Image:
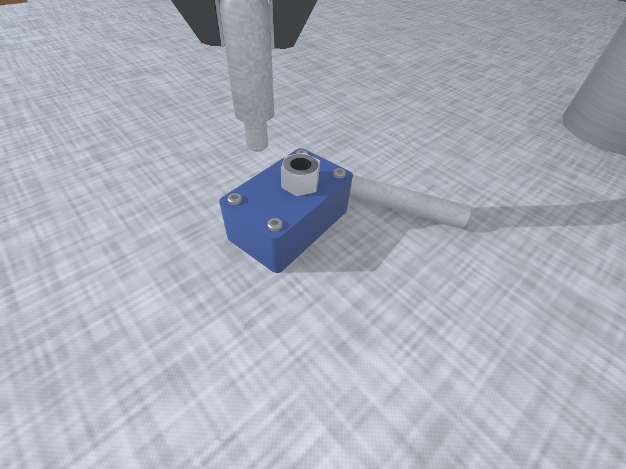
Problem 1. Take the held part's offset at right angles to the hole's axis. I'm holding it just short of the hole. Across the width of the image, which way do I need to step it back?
To the right.
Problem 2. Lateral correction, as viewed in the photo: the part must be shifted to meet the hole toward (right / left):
Right
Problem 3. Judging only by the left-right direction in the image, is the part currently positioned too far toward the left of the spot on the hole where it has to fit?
Yes
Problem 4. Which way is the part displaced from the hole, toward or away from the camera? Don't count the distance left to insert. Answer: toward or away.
toward
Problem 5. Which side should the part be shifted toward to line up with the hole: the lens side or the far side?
the far side
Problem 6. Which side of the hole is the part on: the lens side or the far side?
the lens side
